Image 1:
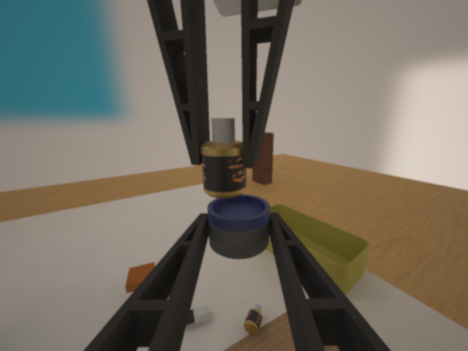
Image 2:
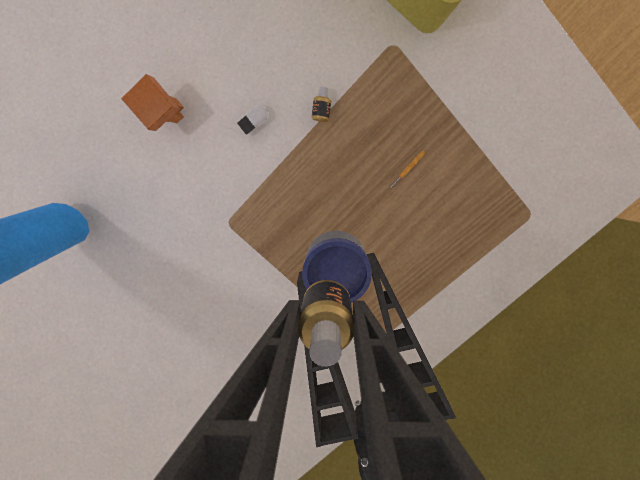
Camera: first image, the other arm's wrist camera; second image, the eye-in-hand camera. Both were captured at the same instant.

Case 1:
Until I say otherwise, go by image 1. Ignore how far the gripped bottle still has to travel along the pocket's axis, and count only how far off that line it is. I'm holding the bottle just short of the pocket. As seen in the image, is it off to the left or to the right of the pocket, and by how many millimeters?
To the left, 8 mm

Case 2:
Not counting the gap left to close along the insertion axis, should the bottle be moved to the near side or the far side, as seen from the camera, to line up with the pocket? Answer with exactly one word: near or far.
far

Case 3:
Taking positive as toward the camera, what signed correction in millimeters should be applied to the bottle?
-7 mm
